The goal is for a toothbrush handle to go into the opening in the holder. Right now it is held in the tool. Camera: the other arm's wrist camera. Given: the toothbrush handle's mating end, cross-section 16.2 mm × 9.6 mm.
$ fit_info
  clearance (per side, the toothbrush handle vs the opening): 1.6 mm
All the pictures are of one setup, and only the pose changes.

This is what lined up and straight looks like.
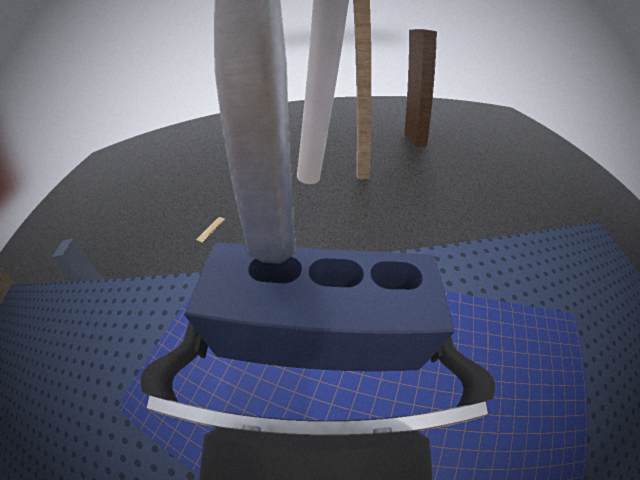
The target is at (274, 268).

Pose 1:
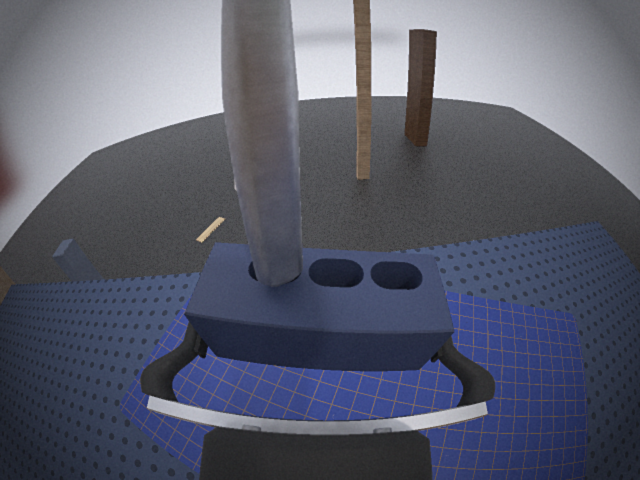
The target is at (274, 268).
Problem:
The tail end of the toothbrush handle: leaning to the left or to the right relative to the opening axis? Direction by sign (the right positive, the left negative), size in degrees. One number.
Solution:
0
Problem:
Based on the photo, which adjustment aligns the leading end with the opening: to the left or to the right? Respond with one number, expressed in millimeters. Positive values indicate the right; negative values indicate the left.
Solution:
-1.5
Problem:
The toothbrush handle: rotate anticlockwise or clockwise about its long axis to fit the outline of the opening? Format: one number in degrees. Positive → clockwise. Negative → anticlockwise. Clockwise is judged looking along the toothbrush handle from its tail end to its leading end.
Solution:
33
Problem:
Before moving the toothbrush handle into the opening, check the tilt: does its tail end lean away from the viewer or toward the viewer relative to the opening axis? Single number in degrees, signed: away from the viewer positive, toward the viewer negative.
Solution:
0
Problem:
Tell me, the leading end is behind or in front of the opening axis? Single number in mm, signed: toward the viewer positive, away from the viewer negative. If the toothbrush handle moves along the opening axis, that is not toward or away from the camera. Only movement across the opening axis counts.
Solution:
5.0
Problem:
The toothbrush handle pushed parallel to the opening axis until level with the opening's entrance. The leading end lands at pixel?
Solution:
(280, 278)
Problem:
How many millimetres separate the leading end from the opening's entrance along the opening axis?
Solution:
0.4 mm

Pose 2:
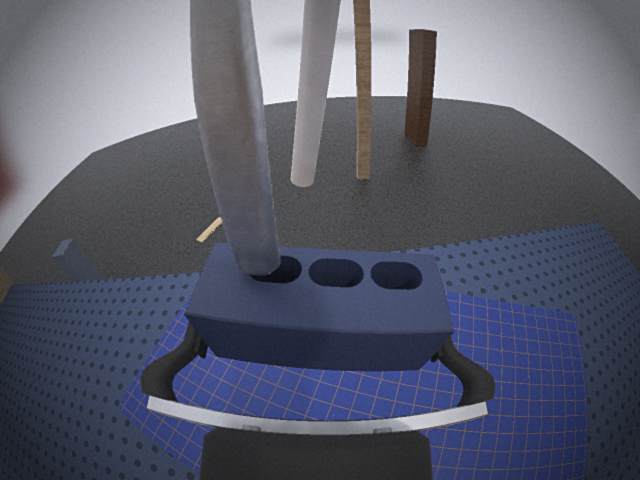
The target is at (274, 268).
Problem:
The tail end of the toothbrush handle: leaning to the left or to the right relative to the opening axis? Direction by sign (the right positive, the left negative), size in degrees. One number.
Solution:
0
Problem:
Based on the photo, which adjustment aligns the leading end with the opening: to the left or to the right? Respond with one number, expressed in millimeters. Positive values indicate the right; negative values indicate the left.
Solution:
5.4
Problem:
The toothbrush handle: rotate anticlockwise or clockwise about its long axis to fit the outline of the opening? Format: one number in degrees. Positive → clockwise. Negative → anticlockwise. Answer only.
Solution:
2
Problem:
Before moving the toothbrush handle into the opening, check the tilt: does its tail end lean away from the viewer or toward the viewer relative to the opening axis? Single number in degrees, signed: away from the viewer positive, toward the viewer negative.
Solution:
0
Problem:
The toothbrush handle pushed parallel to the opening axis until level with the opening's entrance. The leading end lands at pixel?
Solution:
(259, 269)
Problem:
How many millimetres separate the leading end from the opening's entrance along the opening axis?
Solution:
0.2 mm

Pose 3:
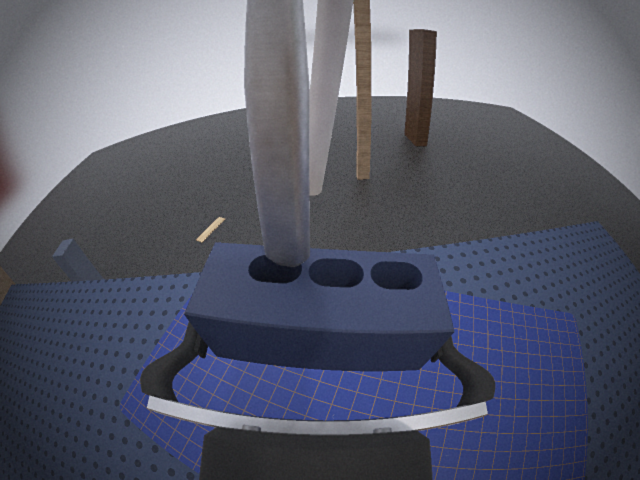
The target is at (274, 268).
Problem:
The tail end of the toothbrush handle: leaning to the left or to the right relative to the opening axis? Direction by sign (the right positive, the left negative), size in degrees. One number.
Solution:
1
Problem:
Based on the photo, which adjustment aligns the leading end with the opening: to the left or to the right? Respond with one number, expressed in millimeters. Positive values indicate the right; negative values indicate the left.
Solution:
-5.1
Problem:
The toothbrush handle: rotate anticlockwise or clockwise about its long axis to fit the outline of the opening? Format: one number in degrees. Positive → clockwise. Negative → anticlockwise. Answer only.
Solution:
-6
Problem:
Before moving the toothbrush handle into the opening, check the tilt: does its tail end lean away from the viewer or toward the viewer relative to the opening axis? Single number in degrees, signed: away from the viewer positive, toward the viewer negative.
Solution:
3
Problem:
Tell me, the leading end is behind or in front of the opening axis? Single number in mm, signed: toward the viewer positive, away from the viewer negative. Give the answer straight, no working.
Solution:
-2.4
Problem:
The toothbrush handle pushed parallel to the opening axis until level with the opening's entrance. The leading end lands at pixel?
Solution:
(288, 261)
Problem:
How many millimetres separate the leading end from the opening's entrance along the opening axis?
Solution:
0.6 mm

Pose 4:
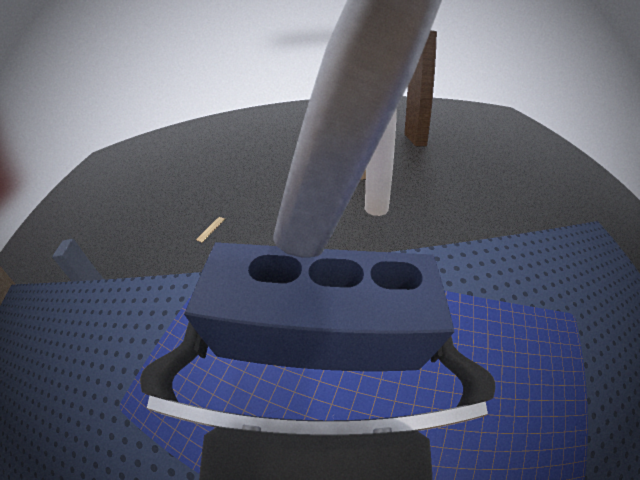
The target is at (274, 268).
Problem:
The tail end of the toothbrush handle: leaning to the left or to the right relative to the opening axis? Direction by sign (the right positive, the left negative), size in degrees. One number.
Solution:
13
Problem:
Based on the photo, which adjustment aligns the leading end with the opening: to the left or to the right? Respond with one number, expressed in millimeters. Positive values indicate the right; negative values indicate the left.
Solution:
-8.1
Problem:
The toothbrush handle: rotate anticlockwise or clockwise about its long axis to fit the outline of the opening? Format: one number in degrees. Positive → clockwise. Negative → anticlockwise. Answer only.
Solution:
0
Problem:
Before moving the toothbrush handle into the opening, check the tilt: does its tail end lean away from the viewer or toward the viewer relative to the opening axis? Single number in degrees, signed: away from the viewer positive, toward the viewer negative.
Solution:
-12
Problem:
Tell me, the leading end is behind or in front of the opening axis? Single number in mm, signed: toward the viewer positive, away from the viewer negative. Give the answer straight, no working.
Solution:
2.6
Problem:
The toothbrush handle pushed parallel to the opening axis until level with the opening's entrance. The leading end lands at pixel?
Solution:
(298, 271)
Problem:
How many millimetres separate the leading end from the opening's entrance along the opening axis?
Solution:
11.2 mm

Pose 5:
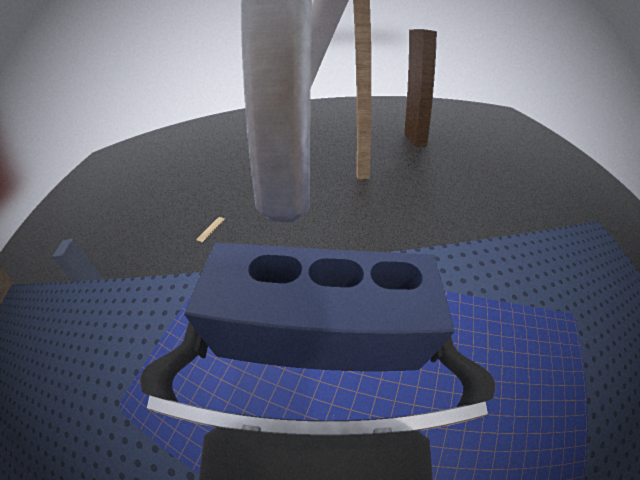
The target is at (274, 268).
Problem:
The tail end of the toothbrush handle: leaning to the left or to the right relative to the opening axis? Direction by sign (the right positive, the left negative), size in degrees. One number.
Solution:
1
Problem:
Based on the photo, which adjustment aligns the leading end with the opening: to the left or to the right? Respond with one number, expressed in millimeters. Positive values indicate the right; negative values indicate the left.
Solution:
-5.0
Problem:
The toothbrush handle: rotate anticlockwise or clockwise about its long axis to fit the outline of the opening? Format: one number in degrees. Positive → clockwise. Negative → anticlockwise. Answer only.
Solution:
0
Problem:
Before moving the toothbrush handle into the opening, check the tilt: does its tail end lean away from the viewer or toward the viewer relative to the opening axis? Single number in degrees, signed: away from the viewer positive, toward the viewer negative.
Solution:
4
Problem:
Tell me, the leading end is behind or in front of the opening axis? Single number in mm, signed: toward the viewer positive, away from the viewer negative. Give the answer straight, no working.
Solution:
-1.4
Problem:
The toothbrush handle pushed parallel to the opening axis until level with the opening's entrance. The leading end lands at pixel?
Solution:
(288, 263)
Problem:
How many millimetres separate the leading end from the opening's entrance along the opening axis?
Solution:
21.6 mm

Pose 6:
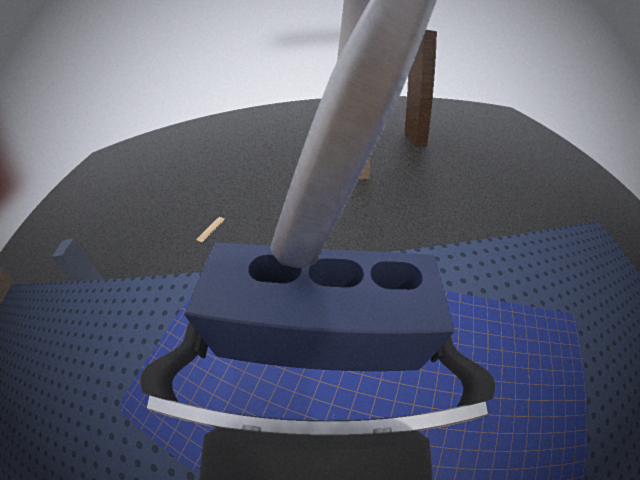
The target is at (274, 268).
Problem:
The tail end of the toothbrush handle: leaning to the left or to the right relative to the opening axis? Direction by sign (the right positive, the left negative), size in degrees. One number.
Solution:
19
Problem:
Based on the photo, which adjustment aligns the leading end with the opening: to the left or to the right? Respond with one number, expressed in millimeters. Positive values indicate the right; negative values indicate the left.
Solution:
-6.1
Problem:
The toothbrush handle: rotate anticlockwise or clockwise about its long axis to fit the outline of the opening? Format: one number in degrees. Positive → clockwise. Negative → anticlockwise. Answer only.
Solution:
5
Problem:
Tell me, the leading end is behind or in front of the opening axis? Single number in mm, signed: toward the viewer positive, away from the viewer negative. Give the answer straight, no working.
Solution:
1.6
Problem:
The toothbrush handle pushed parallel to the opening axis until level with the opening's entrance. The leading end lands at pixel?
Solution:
(292, 269)
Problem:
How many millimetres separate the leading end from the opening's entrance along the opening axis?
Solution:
4.9 mm

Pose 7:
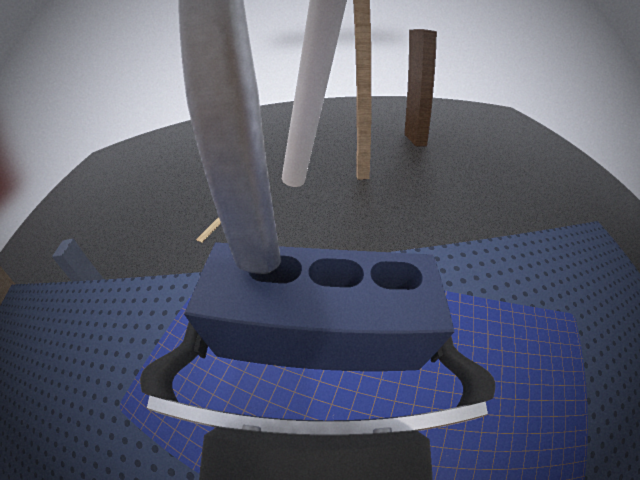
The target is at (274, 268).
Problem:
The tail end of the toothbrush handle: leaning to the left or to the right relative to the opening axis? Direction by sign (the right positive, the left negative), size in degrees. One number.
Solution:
-1
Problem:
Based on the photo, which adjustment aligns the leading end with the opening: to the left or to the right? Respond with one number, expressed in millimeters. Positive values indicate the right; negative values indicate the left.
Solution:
5.2
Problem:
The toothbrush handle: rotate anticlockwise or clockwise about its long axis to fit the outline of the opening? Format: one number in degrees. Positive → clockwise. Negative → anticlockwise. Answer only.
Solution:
0
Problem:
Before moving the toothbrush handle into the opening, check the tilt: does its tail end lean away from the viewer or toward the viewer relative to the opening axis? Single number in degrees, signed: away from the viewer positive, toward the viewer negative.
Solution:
-4
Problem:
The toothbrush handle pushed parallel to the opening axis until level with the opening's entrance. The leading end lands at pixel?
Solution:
(260, 268)
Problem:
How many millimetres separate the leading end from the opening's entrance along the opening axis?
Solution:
0.8 mm
